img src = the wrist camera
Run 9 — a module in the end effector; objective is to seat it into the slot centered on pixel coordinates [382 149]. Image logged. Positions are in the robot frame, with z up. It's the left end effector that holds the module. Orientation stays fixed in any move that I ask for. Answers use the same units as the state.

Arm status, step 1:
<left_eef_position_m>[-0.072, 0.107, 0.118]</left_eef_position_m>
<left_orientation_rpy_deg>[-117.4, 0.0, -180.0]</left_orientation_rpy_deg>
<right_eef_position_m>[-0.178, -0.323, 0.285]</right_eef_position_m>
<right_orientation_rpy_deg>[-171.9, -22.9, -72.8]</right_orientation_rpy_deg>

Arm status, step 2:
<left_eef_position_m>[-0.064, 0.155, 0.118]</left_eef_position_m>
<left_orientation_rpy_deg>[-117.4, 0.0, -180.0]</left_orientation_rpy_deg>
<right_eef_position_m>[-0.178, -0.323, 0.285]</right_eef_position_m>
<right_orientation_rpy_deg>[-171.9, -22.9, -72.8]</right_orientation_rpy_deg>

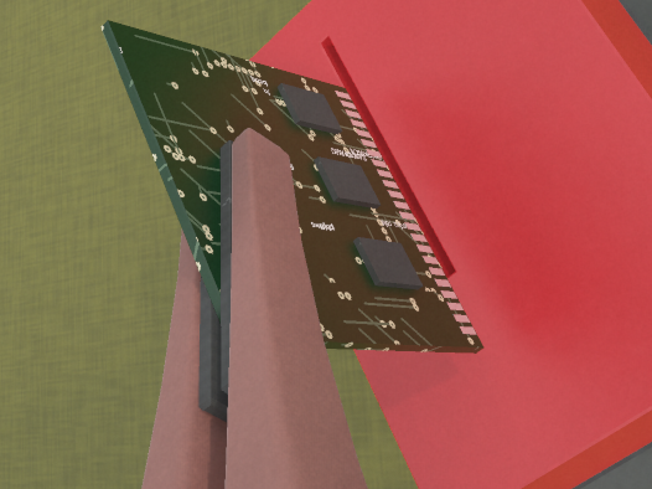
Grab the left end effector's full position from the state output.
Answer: [-0.064, 0.155, 0.118]
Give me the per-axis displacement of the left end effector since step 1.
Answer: [0.008, 0.048, 0.000]
